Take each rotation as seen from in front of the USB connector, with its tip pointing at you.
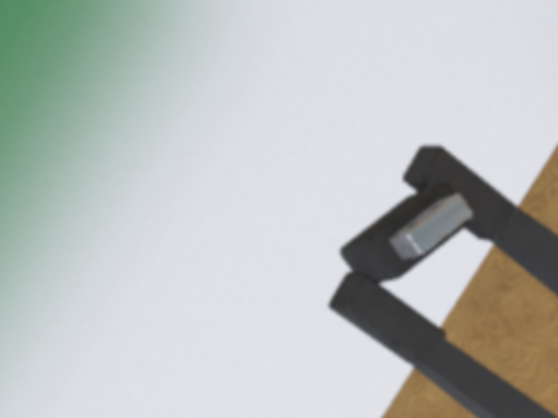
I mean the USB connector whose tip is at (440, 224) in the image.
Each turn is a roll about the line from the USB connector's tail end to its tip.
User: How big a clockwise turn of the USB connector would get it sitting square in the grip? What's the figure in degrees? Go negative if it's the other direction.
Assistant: -22
